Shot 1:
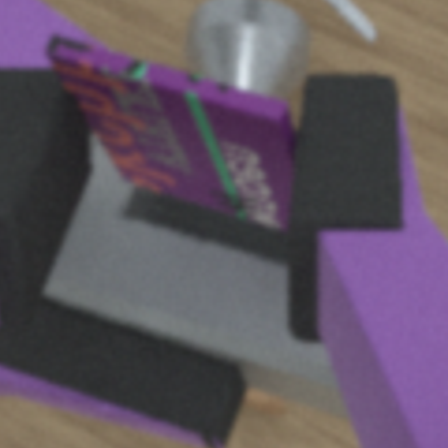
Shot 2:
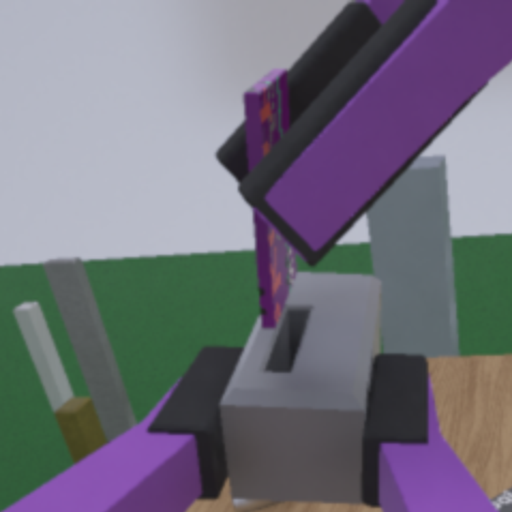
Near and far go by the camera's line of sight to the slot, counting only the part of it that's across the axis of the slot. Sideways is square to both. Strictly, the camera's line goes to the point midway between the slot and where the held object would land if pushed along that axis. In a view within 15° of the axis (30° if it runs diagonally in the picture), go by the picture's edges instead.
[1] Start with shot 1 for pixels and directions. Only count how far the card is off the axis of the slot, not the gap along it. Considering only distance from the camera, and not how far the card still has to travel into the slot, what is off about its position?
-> It is too far from the camera

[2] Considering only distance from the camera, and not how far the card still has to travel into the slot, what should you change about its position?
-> Move it closer to the camera

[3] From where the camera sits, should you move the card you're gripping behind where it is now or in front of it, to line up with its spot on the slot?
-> In front

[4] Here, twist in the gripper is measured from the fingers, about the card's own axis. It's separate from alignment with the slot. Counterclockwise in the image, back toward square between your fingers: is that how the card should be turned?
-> Yes

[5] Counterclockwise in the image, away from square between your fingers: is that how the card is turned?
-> No

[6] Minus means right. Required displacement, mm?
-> 0.7 mm

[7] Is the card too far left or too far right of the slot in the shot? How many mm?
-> Right, 0.7 mm

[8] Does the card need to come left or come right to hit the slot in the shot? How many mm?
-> Left, 0.7 mm
